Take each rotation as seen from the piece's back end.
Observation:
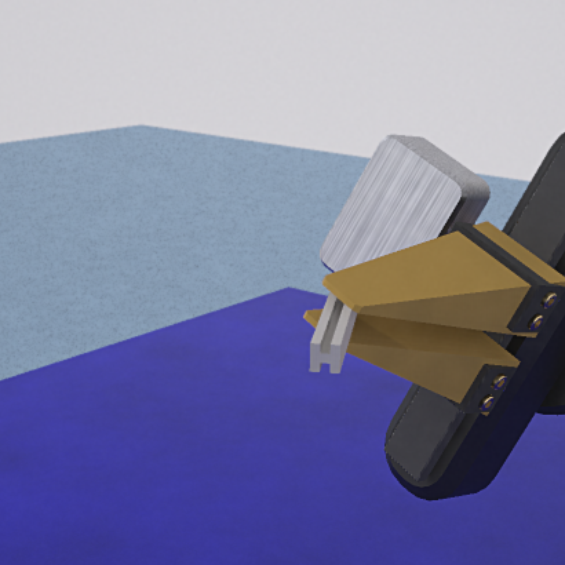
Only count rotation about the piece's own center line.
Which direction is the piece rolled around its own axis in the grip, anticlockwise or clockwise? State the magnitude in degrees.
Clockwise, 26°
